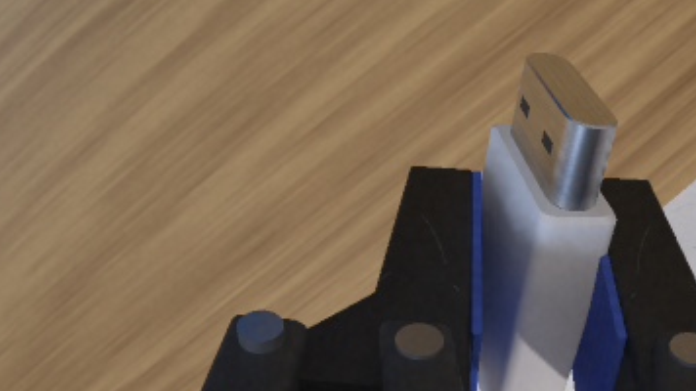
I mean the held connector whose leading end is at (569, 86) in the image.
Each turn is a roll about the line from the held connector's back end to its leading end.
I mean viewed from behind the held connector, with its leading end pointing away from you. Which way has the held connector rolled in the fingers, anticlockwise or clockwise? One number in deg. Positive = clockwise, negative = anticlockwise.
13
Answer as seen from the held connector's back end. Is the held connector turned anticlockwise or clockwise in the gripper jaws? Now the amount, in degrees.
Clockwise, 13°
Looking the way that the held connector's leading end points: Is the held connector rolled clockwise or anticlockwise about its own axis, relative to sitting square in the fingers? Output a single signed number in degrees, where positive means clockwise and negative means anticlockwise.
13
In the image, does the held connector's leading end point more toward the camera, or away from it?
Toward
